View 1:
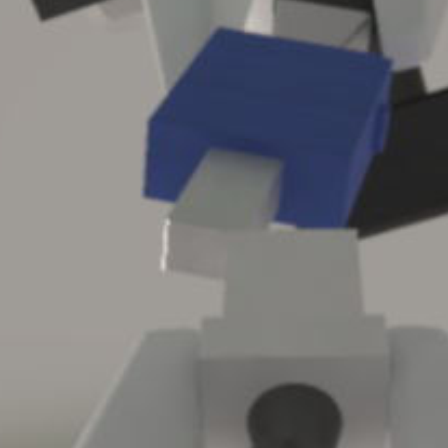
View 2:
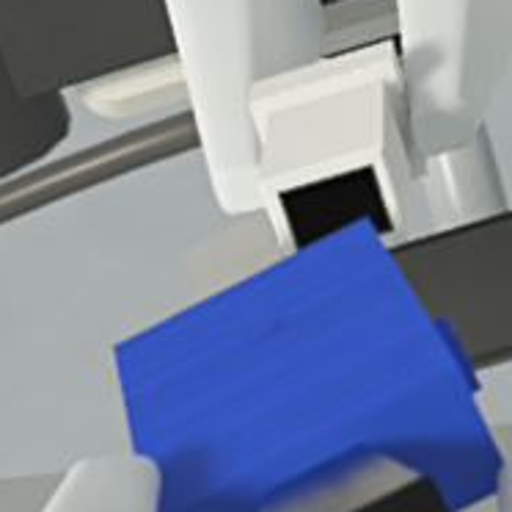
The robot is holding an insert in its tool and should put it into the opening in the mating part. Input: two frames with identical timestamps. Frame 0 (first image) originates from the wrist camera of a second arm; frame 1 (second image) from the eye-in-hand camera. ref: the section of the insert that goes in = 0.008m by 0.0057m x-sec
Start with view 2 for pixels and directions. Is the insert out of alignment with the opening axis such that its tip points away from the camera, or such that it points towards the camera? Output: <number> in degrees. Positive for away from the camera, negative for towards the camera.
5
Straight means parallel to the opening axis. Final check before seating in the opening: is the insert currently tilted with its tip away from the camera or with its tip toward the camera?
It is tilted with its tip 5° away from the camera.
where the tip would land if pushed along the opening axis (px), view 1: [200, 285]
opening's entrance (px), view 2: [335, 211]
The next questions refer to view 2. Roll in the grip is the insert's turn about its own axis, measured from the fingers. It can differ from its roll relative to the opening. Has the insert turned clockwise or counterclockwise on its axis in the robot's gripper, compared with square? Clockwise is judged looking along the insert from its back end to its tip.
counterclockwise
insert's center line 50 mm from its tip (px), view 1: [302, 74]
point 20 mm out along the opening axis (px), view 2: [331, 304]
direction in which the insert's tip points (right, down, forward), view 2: [-0.16, -0.40, 0.90]
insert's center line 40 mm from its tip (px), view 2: [310, 446]
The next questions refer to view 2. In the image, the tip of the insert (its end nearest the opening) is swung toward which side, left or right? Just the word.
left
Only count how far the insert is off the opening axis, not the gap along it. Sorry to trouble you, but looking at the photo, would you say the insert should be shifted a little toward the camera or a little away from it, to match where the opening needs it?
toward
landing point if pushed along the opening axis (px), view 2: [240, 227]
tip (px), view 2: [235, 256]
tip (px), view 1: [203, 252]
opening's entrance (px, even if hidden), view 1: [293, 272]
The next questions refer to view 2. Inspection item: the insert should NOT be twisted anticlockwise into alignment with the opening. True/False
True
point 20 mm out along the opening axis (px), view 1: [292, 182]
